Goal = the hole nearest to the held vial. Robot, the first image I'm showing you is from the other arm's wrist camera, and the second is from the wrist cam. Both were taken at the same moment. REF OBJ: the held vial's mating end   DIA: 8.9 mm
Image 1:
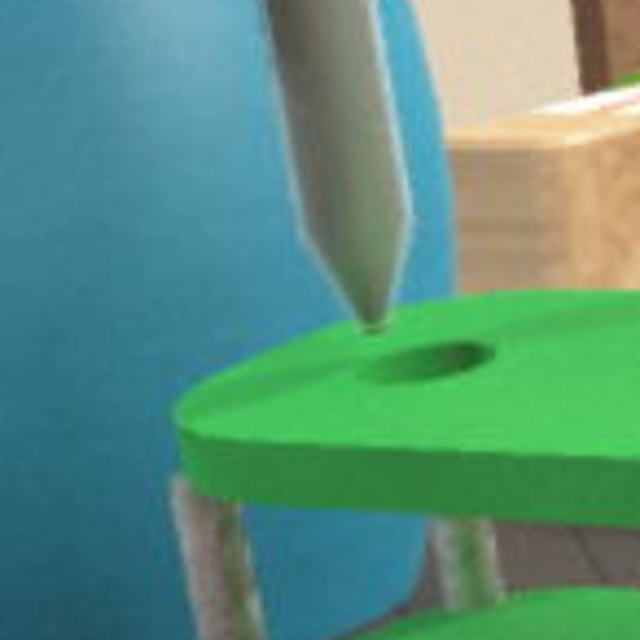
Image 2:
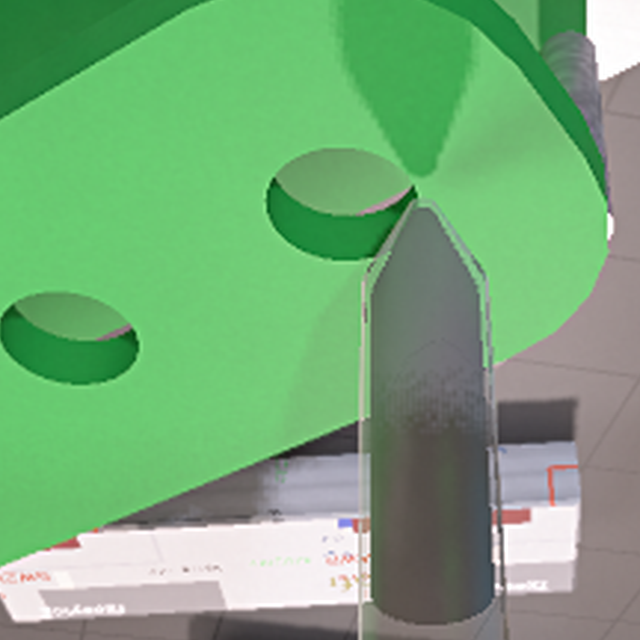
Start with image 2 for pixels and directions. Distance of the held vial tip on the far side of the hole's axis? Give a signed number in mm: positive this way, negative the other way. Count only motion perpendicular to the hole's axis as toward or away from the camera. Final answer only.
-2

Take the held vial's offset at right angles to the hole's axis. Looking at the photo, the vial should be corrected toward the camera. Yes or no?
No
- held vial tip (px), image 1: [375, 330]
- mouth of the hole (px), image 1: [425, 363]
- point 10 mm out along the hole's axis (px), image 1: [403, 237]
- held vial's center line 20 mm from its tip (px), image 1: [330, 78]
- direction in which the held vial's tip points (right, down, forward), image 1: [0.14, 0.95, 0.27]
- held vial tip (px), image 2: [423, 208]
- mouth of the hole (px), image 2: [342, 206]
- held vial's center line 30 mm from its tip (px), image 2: [431, 552]
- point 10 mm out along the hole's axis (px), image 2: [337, 305]
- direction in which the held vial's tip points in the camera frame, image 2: [-0.01, -0.80, 0.59]
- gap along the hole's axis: 2 mm
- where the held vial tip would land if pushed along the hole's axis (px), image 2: [423, 190]
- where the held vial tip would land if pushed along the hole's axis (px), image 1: [379, 354]
